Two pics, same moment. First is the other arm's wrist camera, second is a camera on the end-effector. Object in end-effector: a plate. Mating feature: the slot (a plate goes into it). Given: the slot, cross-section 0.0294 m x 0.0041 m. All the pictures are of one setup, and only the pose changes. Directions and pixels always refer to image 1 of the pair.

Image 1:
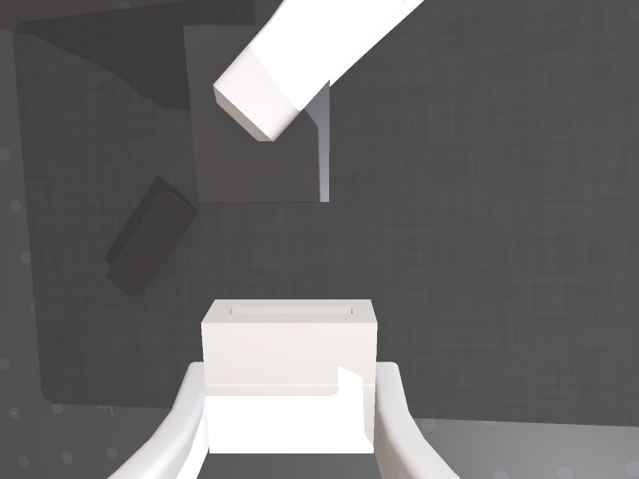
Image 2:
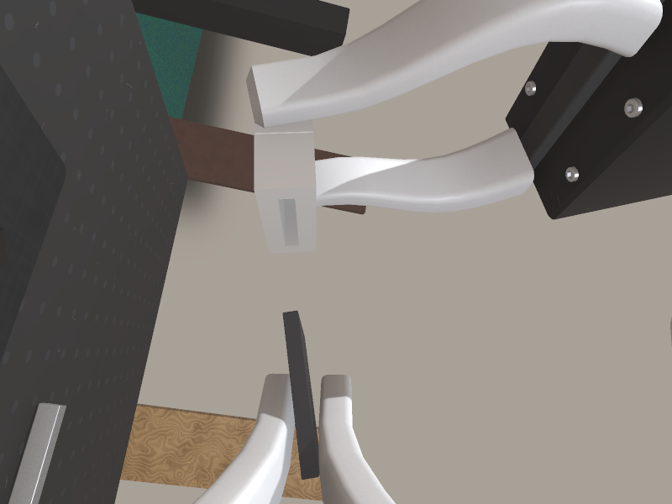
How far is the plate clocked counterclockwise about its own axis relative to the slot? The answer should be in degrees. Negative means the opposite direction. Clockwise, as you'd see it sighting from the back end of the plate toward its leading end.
2
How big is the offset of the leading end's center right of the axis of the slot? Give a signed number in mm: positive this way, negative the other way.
-5.5
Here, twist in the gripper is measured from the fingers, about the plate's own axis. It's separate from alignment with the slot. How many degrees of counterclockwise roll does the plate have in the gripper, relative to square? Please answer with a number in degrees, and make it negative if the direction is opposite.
0
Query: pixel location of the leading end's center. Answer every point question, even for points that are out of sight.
(264, 201)
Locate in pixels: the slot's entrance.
(291, 310)
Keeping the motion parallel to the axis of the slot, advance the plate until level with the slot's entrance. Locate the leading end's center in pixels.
(268, 311)

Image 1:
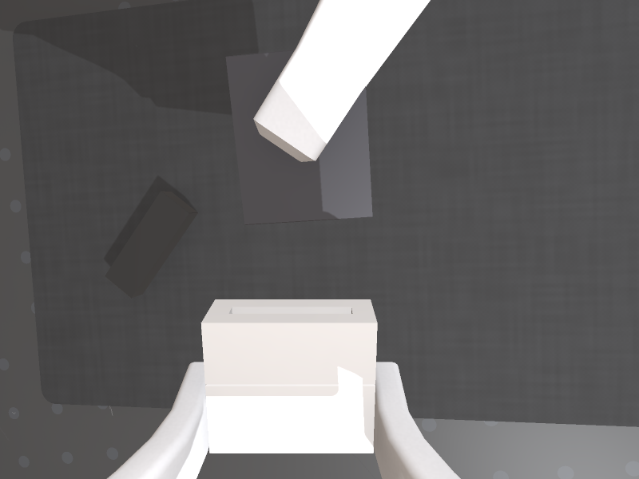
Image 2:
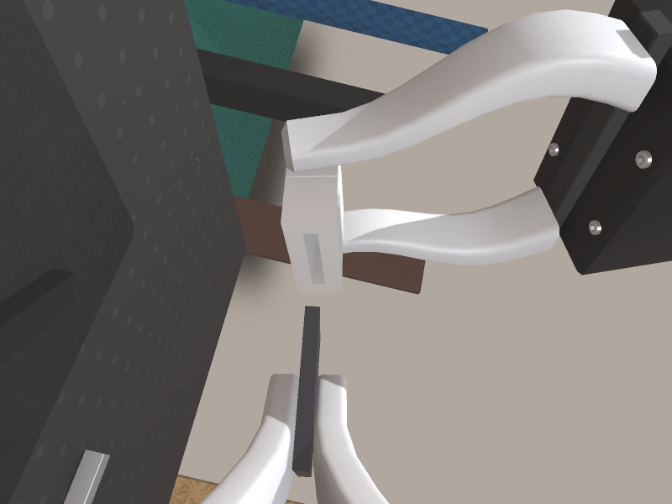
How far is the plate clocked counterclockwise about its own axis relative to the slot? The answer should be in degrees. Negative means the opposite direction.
-5
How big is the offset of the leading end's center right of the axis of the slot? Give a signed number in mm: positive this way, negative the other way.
4.3
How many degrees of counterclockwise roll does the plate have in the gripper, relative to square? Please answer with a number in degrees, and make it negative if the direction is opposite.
-1
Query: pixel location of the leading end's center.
(308, 219)
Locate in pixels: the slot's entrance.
(291, 310)
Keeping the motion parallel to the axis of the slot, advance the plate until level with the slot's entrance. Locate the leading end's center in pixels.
(309, 312)
